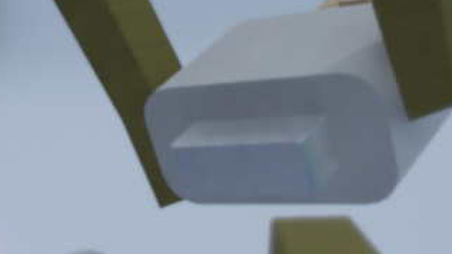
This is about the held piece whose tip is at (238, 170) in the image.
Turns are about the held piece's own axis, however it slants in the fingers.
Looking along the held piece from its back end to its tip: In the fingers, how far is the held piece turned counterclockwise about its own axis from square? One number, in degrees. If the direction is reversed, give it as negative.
16
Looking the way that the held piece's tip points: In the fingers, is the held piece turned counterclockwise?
yes
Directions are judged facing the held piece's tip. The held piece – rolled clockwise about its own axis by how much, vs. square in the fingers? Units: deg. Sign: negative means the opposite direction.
16
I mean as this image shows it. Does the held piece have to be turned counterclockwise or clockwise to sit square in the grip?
counterclockwise
